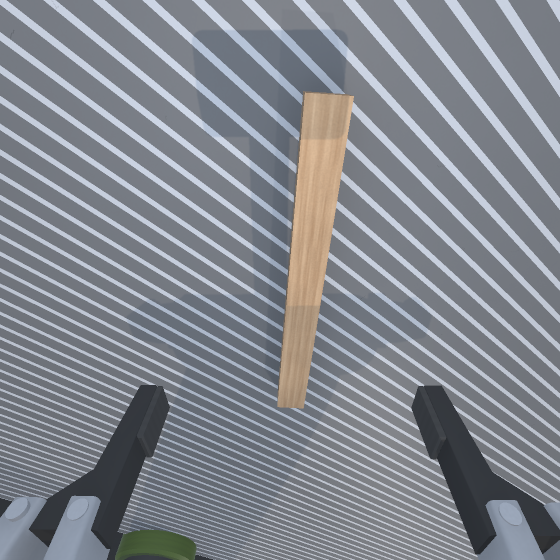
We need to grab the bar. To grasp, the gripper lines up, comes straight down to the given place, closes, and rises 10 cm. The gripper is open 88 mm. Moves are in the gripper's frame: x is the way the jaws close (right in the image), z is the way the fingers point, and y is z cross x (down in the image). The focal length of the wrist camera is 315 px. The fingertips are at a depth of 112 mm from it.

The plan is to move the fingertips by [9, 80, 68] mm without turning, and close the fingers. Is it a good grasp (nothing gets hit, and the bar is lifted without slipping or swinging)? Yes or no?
Yes

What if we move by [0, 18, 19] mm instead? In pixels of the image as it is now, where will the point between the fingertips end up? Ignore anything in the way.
[289, 385]

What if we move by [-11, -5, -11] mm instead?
[255, 417]

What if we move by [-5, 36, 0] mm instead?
[278, 451]

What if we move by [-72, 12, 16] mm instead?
[120, 381]
